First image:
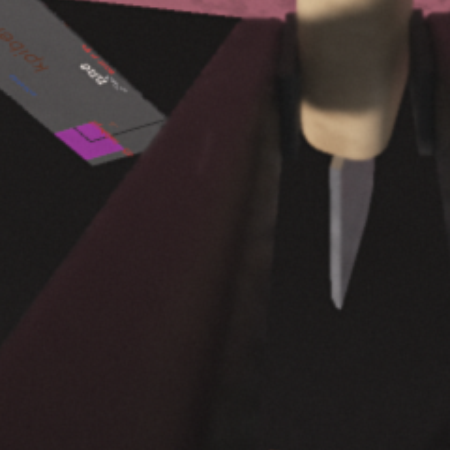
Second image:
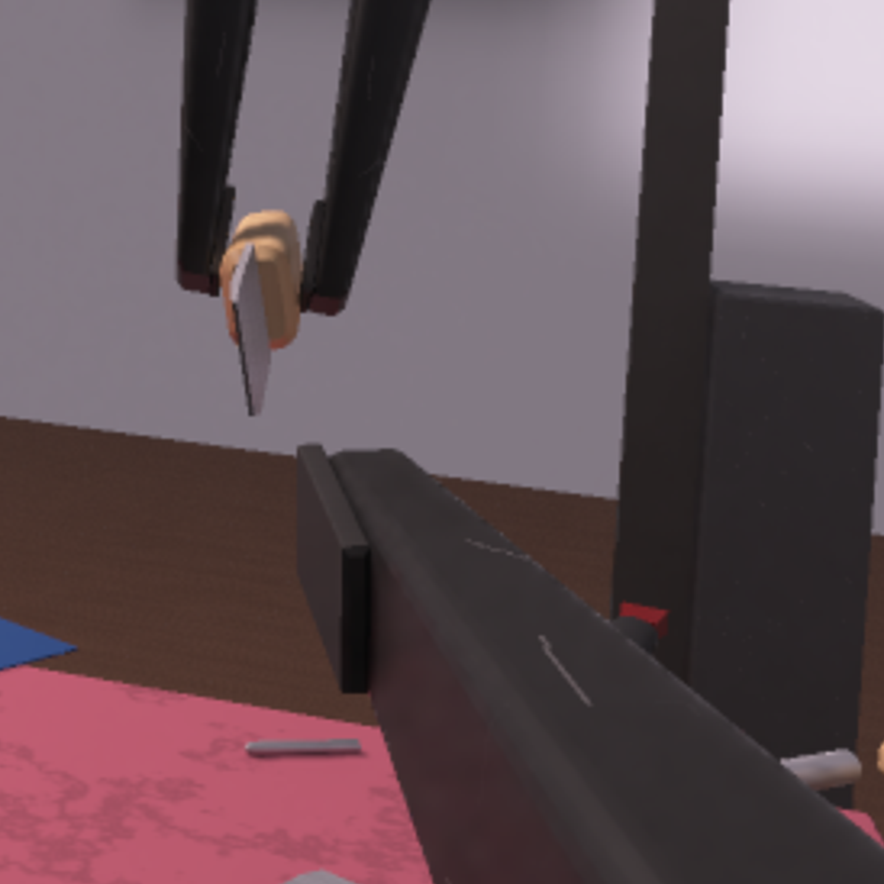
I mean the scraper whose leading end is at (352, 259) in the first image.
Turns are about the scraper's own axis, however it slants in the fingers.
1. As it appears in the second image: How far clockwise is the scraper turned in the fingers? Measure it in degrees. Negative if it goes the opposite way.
-17.6
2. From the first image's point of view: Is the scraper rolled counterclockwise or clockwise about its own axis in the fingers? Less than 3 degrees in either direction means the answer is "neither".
Clockwise
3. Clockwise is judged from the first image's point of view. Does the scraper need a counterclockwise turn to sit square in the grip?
Yes
